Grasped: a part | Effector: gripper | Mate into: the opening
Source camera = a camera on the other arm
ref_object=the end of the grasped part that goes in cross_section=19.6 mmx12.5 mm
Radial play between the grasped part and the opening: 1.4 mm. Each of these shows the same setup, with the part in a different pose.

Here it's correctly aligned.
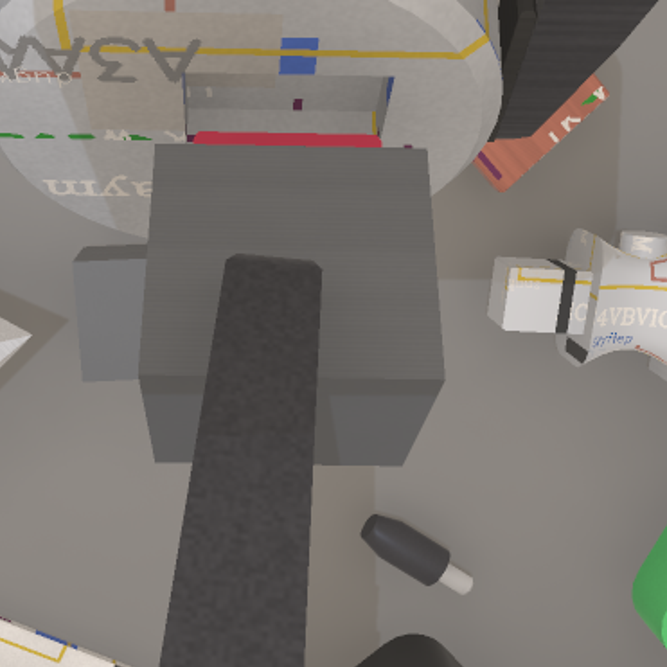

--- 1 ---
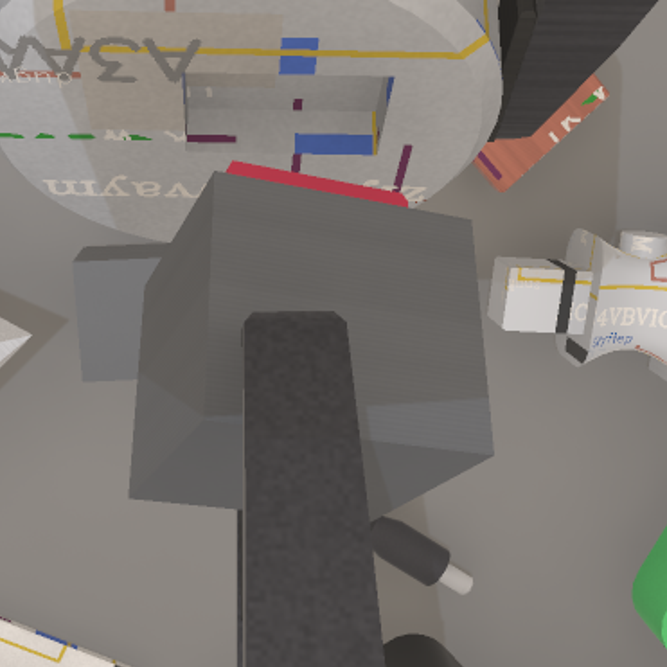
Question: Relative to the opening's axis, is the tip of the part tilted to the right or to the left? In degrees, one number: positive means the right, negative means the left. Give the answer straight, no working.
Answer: 0.0
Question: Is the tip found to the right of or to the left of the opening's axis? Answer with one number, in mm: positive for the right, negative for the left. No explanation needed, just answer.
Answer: 1.4
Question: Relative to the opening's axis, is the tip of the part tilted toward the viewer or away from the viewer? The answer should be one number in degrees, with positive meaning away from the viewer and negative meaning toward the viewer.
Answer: 0.0
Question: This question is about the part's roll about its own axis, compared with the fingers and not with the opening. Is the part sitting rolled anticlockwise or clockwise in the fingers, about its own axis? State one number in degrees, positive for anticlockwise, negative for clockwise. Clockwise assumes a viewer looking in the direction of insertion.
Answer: -17.9
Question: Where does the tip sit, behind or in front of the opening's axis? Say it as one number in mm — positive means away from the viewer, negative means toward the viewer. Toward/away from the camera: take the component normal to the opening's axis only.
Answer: -1.8
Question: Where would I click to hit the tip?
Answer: [297, 204]
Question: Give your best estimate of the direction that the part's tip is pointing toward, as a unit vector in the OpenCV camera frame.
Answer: [0.01, -0.95, 0.31]
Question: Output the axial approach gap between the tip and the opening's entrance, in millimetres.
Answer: 12.1 mm

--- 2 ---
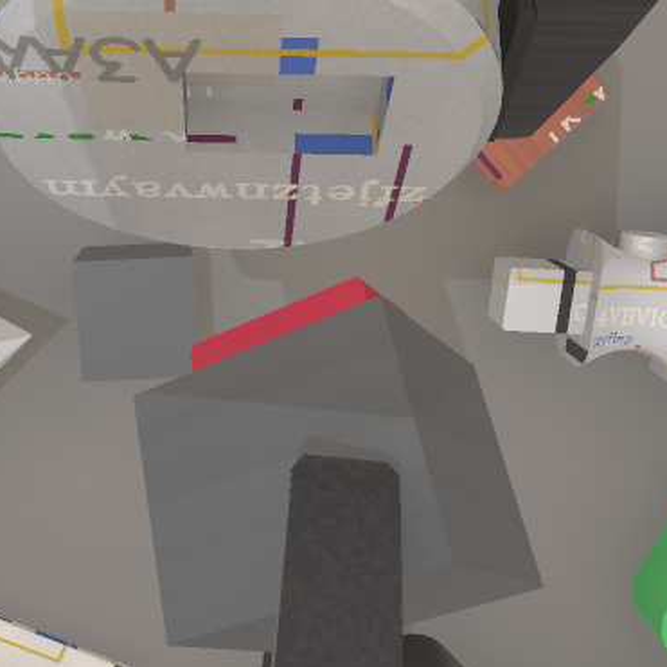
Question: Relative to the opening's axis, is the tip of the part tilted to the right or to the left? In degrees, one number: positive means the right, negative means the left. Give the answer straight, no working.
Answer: -11.7
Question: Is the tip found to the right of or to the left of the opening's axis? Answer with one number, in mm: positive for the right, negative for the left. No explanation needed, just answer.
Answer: 1.5
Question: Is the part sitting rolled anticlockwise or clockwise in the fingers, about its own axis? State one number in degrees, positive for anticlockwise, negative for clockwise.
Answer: 30.6
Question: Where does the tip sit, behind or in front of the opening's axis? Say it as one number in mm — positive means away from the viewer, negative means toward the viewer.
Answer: -1.4
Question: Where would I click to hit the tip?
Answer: [299, 327]
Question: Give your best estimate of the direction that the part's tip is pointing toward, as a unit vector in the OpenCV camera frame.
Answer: [-0.19, -0.93, 0.31]
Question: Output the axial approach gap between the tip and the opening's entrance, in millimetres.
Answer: 26.1 mm

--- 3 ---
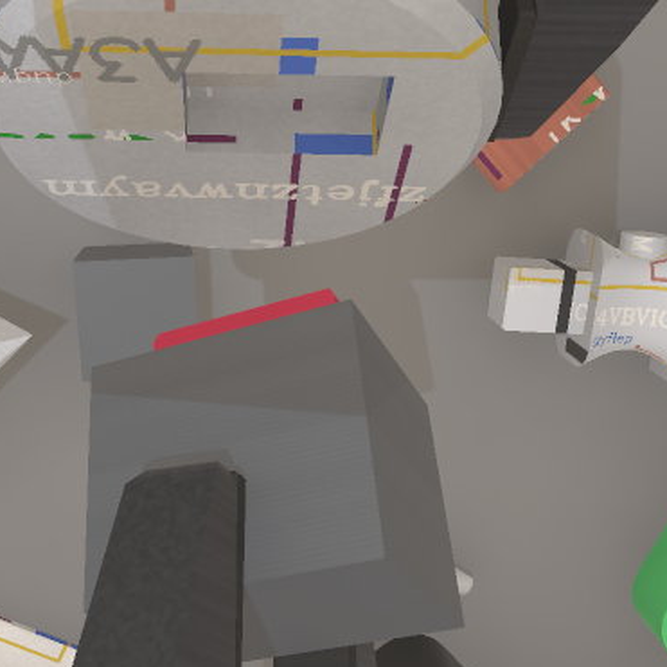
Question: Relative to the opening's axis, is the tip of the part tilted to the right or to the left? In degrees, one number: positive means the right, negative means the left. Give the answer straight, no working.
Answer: -4.2
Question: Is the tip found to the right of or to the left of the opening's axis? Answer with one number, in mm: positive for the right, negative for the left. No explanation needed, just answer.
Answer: -2.1
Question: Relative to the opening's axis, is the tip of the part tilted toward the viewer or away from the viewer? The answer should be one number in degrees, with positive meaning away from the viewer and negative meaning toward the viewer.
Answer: 5.1
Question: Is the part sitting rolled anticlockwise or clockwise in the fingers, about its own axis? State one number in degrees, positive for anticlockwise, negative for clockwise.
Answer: 0.0
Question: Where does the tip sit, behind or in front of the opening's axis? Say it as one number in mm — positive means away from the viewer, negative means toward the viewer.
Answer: 0.1
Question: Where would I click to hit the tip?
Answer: [264, 336]
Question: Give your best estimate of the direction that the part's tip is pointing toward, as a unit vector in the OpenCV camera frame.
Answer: [-0.06, -0.92, 0.39]
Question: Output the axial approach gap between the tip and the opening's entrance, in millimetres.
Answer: 26.4 mm

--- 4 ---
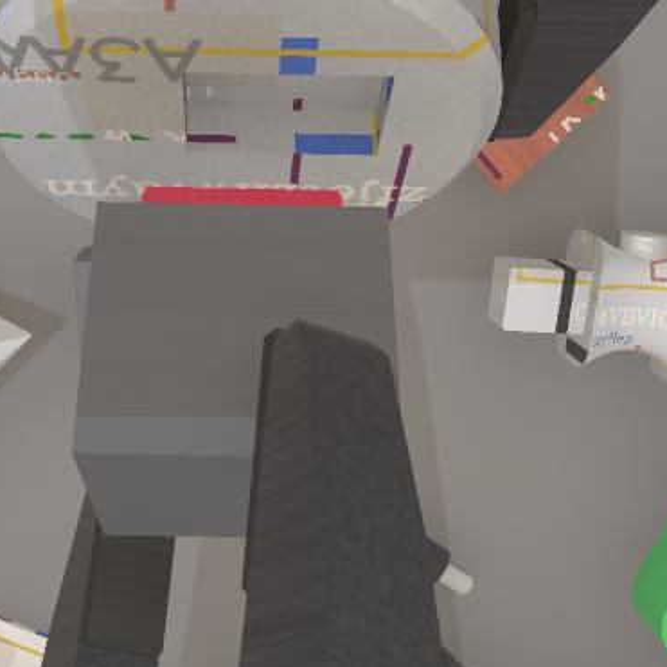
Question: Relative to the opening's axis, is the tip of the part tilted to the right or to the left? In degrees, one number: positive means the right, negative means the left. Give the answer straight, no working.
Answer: 0.2
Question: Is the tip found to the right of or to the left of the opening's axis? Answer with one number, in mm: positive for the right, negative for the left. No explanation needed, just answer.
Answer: -4.5
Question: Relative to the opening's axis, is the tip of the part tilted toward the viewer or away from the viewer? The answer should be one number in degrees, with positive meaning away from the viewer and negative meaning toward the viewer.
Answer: 1.2
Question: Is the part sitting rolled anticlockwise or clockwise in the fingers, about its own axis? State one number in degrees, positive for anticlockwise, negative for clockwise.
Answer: 26.9
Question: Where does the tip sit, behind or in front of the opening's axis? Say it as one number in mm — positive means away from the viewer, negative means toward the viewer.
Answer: -4.7
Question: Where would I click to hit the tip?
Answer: [242, 219]
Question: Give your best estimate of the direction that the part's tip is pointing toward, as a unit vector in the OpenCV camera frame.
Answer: [0.02, -0.95, 0.33]
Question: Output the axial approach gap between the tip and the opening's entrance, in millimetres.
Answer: 15.4 mm

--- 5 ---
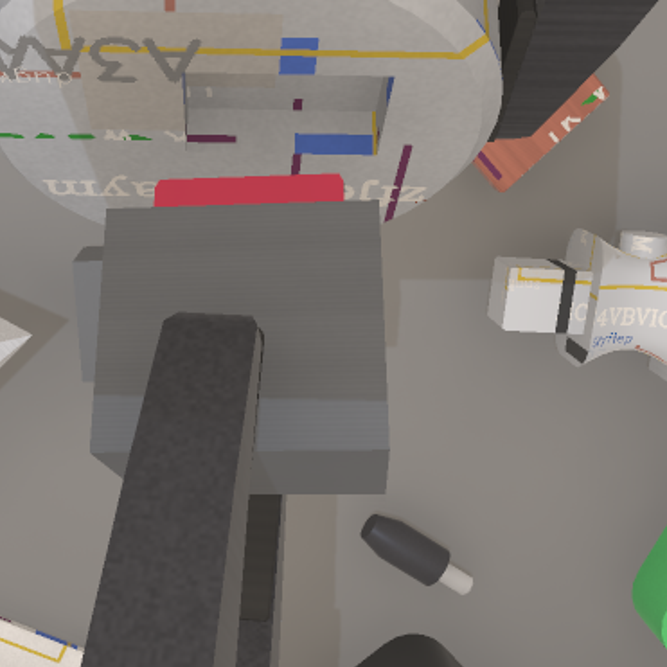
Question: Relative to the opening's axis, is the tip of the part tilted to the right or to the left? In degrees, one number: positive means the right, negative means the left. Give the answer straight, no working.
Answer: 0.0
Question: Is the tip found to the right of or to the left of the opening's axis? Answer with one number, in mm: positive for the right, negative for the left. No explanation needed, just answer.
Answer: -3.3
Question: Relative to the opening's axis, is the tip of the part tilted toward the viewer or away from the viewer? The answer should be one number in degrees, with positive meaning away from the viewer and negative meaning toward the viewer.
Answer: -7.0
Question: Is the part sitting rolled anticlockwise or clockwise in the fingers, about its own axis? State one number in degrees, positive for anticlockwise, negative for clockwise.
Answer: 0.0
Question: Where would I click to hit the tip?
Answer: [254, 199]
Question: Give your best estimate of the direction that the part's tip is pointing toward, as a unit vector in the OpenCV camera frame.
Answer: [0.01, -0.98, 0.19]
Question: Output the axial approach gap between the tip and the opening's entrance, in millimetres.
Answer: 10.4 mm

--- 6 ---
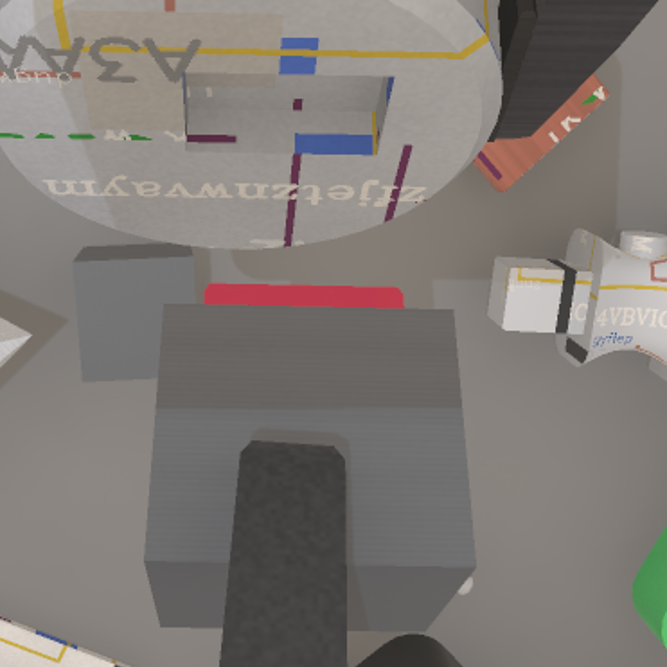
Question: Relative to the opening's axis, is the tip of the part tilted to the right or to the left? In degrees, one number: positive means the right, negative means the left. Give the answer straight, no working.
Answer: 0.1
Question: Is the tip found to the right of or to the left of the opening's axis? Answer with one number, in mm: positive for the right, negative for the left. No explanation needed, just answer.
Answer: 1.6
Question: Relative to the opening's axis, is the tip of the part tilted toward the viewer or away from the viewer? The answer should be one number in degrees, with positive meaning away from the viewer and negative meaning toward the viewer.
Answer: 2.6
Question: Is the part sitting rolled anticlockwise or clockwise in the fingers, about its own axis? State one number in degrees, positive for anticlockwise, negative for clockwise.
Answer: 0.0
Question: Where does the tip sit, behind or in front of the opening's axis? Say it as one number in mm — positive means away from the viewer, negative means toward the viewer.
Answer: -1.3
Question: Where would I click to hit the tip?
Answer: [300, 312]
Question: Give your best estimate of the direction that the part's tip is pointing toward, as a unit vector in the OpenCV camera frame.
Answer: [0.02, -0.94, 0.35]
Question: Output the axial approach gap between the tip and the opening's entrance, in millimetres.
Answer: 24.4 mm

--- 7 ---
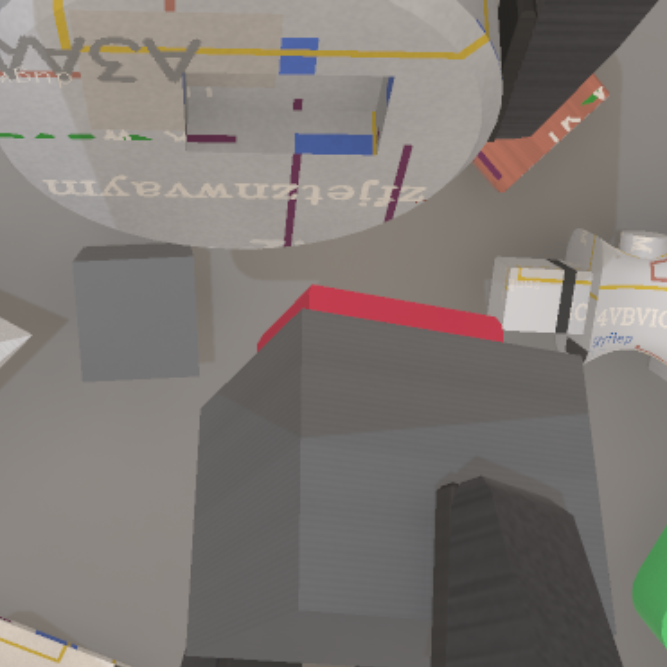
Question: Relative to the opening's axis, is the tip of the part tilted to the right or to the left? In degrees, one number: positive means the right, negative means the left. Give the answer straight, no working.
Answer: 0.0
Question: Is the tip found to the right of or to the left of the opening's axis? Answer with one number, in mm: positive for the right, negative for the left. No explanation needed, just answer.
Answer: 9.2
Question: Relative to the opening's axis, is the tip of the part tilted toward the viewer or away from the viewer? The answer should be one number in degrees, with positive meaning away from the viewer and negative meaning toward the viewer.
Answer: 0.0
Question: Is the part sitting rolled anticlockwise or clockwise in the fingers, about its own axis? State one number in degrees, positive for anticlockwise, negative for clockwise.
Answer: 11.6
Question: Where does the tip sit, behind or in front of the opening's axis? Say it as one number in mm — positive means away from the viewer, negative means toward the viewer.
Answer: -9.4
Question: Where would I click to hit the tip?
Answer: [377, 325]
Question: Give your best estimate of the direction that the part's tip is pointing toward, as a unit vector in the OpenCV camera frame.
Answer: [0.01, -0.95, 0.31]
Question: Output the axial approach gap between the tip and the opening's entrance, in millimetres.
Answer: 29.5 mm
